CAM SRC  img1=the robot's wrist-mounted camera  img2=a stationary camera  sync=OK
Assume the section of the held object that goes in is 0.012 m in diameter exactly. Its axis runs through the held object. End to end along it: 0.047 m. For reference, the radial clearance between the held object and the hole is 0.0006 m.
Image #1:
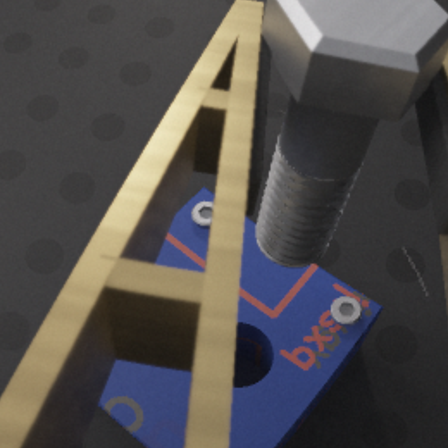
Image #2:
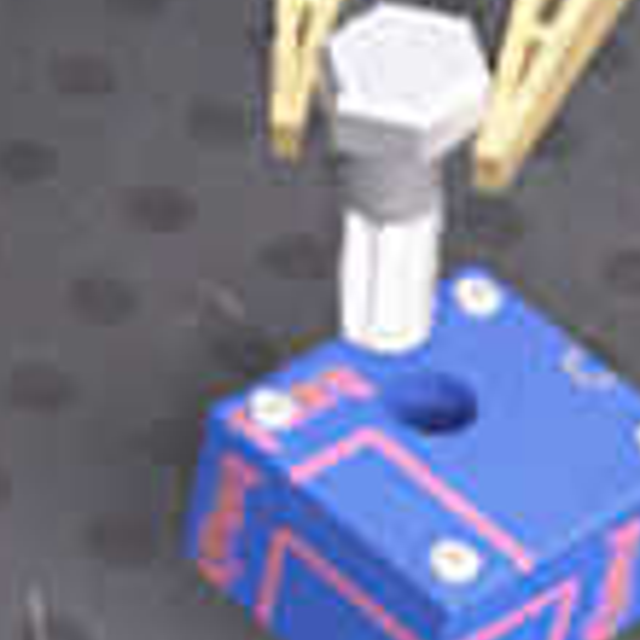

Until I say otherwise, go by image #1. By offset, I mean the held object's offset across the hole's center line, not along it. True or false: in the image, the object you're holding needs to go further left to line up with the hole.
True
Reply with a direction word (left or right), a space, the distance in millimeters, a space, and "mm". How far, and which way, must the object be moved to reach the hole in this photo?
left 7 mm
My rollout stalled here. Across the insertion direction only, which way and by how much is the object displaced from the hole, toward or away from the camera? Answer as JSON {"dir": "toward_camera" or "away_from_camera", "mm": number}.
{"dir": "away_from_camera", "mm": 13}
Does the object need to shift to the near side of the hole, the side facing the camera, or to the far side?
near
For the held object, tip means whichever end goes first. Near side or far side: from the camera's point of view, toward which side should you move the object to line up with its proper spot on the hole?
Near side
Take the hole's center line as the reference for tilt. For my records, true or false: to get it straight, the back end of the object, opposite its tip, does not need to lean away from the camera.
True
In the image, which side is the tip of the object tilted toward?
Left
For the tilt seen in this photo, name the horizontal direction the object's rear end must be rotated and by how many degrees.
Left, 6°
